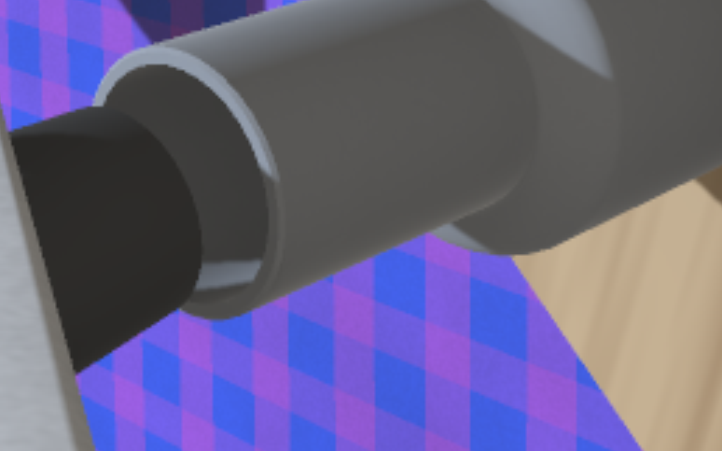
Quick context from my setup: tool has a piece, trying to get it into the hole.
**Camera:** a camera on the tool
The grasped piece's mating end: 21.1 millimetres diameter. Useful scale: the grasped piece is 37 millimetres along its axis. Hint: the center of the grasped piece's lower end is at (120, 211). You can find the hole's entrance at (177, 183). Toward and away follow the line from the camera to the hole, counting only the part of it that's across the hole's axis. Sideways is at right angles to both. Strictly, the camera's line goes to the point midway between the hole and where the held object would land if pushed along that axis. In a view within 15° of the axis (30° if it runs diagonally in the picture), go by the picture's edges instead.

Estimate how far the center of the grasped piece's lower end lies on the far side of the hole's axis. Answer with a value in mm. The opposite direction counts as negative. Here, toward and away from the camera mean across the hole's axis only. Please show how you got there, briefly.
Tip at (120, 211), hole at (177, 183)
Gap along the axis ≈ 6.9 mm
Pushed straight in, it lands at (176, 190)
Its miss has a component of 2.9 px to the far side
Scale that way ≈ 7.2 px/mm
Offset = 2.9 / 7.2 = 0.4 mm
Final answer: 0.4

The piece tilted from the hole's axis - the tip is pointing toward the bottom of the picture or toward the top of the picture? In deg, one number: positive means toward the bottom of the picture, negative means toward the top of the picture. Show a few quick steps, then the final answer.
Tip at (120, 211)
10 mm back along its center line: (37, 250)
If it were straight, that would be at (32, 243)
The difference has a component of 8.1 px toward the bottom of the picture
At about 12.29 px/mm, that's 8.1 / 12.29 = 0.7 mm
Its back end leans asin(0.7 / 10) = 4° that way, so its tip points toward the top of the picture
Final answer: -4

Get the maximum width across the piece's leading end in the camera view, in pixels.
223 px

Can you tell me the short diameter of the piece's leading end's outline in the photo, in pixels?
137 px

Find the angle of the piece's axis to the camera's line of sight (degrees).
50°

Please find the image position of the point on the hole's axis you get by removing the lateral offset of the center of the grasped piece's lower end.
(120, 204)
